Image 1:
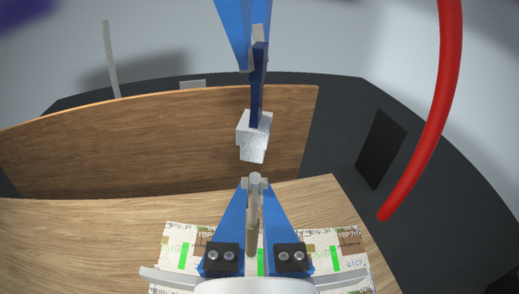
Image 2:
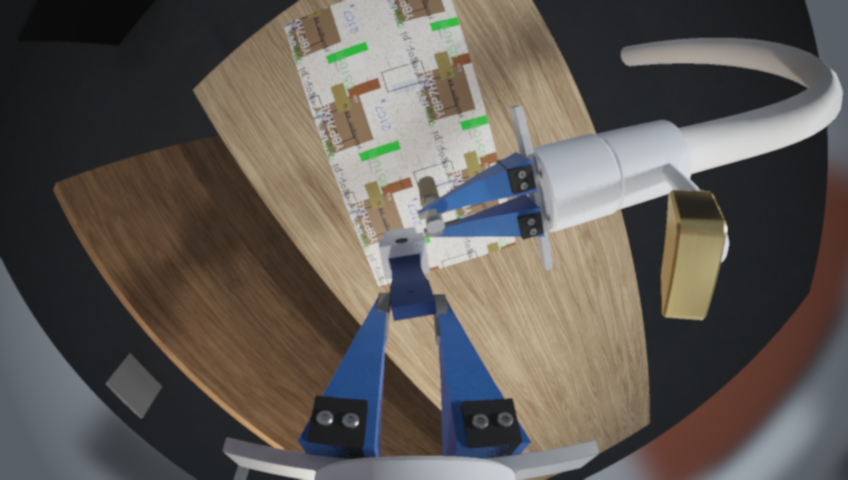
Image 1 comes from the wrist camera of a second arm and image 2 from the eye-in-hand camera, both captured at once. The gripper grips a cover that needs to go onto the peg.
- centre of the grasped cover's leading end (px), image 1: (253, 152)
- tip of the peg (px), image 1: (255, 178)
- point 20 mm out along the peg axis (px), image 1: (256, 157)
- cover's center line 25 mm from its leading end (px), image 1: (255, 128)
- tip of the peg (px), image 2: (435, 226)
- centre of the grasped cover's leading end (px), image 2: (401, 240)
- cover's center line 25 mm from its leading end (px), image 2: (403, 255)
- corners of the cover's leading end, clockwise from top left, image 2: (383, 231), (415, 226), (418, 250), (387, 255)
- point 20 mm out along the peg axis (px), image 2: (437, 237)
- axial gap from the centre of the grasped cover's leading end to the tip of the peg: 4 mm
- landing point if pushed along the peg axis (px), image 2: (401, 238)
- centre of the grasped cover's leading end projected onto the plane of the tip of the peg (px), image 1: (253, 156)
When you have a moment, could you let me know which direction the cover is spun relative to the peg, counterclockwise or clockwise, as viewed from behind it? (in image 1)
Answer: Clockwise
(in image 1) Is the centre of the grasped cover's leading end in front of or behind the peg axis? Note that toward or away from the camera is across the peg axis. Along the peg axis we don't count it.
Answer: behind
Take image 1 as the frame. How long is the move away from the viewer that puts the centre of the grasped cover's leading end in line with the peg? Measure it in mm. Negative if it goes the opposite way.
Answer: -26
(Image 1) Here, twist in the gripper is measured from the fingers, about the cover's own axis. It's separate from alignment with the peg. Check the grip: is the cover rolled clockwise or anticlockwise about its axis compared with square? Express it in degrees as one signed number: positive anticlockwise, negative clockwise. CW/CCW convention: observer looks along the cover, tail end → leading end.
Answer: 10.0
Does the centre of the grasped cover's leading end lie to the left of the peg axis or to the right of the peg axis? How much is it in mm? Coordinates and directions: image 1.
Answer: 2 mm left
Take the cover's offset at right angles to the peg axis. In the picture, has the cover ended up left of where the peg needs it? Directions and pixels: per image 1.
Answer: Yes
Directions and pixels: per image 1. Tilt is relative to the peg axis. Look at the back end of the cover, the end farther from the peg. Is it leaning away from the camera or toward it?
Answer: Toward it
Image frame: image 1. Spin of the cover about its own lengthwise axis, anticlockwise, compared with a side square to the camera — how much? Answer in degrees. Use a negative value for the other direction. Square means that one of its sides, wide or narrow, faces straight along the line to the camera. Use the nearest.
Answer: -9.1
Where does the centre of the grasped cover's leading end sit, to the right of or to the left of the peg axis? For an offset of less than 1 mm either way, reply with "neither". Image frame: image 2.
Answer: left
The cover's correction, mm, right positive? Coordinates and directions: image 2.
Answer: 25 mm
